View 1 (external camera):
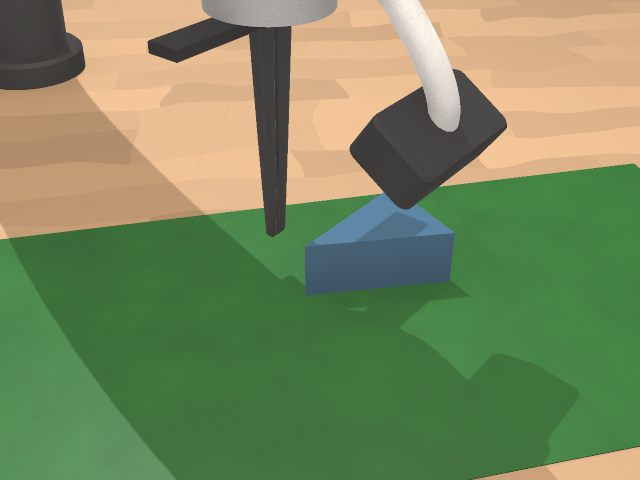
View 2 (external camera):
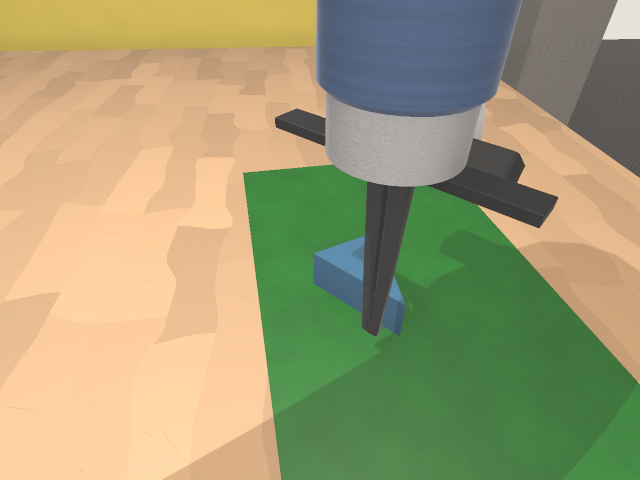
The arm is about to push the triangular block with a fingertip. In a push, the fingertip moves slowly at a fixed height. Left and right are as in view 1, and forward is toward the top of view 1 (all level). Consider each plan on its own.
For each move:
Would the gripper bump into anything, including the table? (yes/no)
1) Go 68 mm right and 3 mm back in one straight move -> yes
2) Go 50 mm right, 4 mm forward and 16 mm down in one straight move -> yes
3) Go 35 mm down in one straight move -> yes
